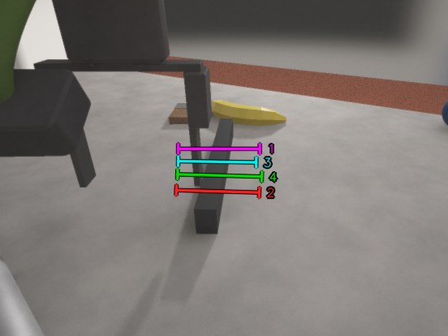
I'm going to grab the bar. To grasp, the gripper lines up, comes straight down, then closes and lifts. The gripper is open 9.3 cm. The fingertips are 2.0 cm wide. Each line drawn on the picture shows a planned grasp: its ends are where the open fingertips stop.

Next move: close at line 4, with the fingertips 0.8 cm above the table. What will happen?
It's held firmly, and lifts cleanly.
